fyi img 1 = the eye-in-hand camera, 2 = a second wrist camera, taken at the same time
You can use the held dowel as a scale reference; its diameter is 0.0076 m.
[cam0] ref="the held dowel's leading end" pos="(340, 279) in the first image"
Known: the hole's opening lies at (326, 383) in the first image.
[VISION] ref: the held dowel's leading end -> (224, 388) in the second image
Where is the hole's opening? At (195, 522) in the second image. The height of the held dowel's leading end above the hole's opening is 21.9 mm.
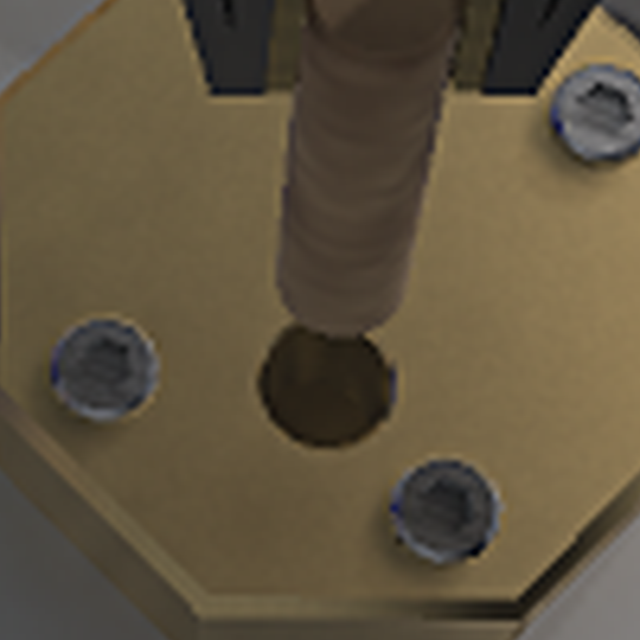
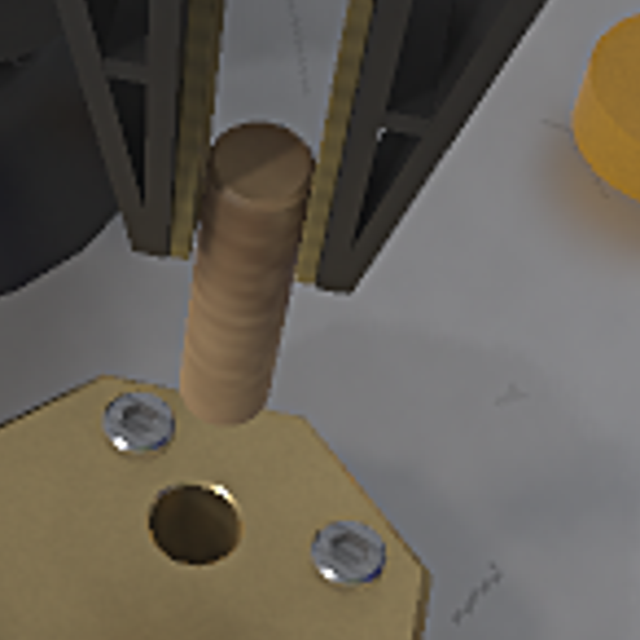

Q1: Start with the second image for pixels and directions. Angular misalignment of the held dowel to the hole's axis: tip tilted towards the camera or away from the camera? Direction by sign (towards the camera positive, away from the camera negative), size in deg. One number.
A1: -7
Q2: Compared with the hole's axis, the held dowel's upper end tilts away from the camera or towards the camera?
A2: towards
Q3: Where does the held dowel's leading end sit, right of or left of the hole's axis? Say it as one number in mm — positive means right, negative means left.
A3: +1
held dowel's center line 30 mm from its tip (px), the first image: (378, 20)
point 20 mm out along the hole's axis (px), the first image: (349, 291)
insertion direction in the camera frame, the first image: [0.00, 0.33, 0.94]
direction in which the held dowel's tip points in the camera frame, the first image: [0.01, 0.44, 0.90]
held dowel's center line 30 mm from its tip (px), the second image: (258, 184)
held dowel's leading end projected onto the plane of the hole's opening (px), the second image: (201, 525)
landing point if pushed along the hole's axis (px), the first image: (316, 381)
